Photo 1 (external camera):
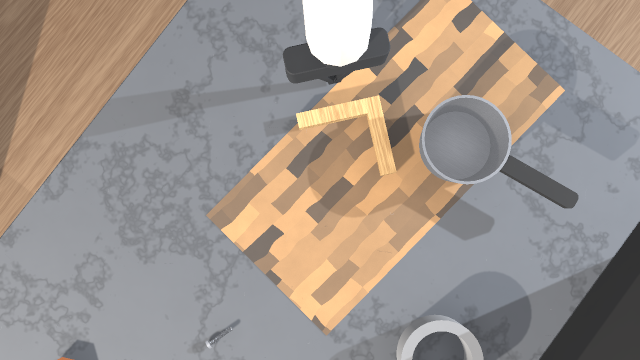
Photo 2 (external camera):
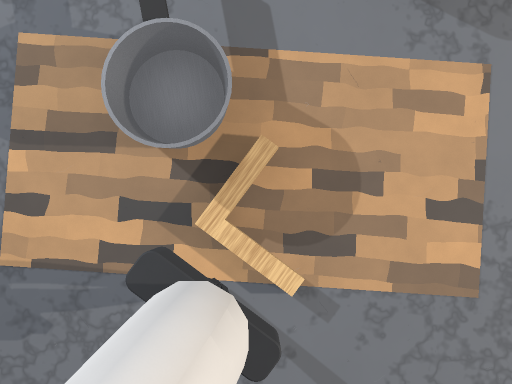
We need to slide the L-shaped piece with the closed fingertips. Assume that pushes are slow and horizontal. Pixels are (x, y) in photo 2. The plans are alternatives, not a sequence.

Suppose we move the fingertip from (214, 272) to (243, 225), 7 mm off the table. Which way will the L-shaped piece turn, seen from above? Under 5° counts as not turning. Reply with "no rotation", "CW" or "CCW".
no rotation

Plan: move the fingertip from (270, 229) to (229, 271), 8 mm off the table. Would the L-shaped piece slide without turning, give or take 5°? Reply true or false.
false

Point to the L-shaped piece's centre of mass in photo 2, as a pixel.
(247, 219)

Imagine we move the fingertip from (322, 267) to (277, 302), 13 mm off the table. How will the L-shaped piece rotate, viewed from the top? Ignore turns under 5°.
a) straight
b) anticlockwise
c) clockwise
c

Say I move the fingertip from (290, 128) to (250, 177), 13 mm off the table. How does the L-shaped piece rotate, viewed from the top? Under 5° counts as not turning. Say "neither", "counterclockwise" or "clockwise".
counterclockwise

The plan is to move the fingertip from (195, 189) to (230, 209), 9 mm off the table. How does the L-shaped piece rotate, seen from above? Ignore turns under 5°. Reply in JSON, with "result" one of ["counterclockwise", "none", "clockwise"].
{"result": "none"}

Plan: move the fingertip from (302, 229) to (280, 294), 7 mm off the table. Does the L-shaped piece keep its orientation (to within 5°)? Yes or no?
No

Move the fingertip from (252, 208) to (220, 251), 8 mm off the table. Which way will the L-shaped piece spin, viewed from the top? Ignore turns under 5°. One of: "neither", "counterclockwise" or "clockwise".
neither

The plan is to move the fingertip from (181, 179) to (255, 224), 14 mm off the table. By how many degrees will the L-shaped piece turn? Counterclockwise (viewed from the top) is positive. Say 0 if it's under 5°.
0

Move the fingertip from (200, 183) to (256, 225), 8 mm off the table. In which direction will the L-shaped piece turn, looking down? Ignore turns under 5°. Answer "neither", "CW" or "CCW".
neither

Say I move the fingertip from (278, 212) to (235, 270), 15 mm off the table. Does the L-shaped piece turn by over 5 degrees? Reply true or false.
true

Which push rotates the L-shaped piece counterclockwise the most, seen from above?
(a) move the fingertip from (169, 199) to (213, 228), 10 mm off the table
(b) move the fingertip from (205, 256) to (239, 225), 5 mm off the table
(a)
